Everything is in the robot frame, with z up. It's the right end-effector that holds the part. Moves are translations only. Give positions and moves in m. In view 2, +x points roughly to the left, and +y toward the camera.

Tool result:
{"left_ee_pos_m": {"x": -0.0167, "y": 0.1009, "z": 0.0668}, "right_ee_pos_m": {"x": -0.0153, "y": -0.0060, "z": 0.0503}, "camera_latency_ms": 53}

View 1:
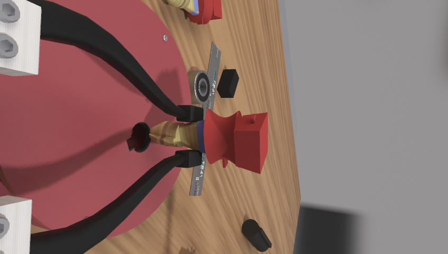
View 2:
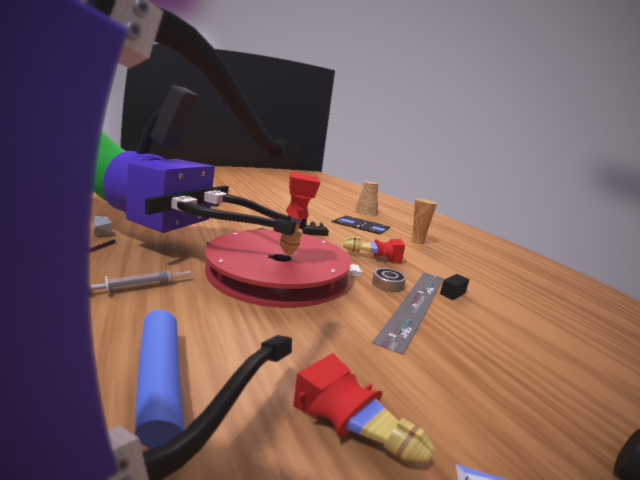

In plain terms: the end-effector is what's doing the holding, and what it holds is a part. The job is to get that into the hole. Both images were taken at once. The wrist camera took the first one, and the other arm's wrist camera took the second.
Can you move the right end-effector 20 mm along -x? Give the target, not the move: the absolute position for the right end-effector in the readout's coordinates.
{"x": -0.0353, "y": -0.0060, "z": 0.0503}
